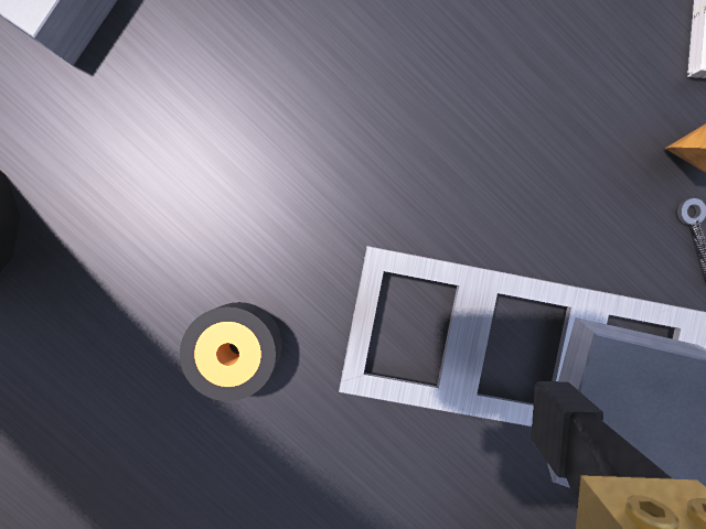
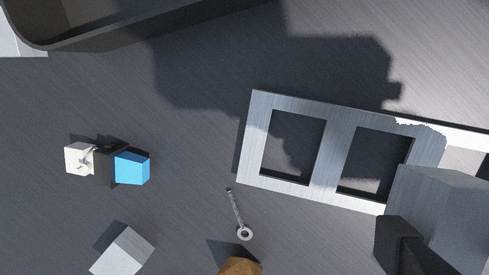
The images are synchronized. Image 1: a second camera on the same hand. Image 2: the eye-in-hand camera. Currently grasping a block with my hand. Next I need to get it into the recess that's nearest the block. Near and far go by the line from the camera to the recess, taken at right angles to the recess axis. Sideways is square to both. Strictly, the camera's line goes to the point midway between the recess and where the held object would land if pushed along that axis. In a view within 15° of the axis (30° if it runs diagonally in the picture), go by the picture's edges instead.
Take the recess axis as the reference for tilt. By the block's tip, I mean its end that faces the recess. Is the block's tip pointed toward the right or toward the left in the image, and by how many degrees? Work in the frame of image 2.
Toward the left, 23°

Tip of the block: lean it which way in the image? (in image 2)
Right

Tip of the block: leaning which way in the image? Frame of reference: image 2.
Left

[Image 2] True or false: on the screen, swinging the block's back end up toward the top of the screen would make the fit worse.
True

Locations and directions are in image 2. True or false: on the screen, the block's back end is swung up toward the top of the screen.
True

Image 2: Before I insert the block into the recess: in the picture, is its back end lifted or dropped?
Lifted

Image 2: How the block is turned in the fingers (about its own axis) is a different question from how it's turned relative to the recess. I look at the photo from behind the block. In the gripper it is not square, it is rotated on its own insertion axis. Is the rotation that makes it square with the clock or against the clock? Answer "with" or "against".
against
